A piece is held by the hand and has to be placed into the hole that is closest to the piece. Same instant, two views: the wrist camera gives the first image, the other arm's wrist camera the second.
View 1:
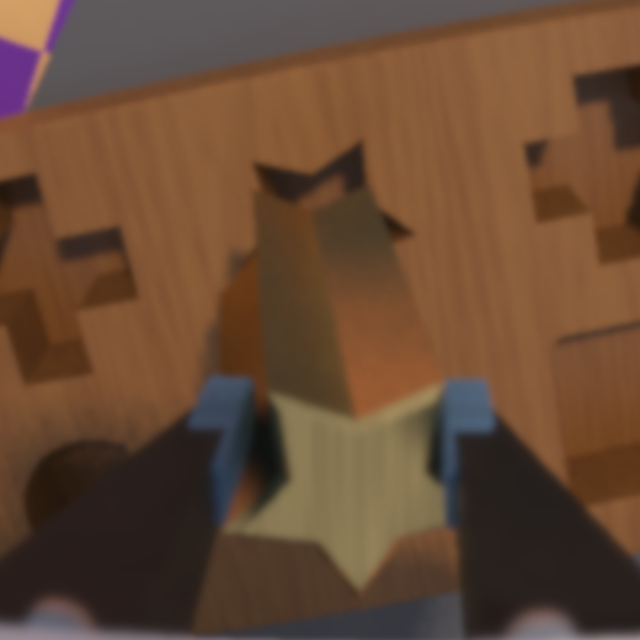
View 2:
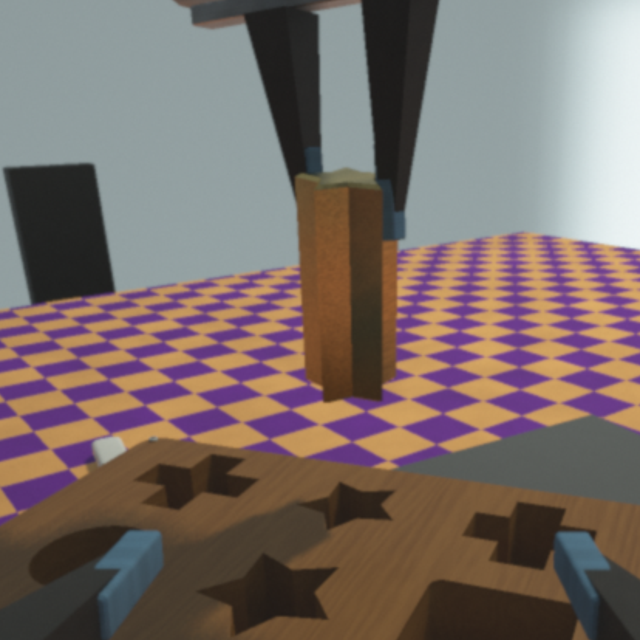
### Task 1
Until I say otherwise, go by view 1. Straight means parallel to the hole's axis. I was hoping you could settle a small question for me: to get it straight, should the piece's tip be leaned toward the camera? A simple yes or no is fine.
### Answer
No
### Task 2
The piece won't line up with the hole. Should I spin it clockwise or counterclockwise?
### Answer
Spin it 11° counterclockwise.
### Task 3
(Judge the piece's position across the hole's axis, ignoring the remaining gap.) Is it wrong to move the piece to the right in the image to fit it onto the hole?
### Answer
No
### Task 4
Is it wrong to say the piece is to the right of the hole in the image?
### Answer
Yes
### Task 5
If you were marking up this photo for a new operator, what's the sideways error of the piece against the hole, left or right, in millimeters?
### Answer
Left, 1.8 mm
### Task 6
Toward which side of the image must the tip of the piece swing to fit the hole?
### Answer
Right
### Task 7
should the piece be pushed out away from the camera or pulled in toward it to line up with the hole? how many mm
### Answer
pushed out away from the camera, 6.1 mm
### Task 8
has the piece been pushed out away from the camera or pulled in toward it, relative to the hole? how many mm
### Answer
pulled in toward the camera, 6.1 mm
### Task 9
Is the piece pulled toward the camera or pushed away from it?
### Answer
pulled
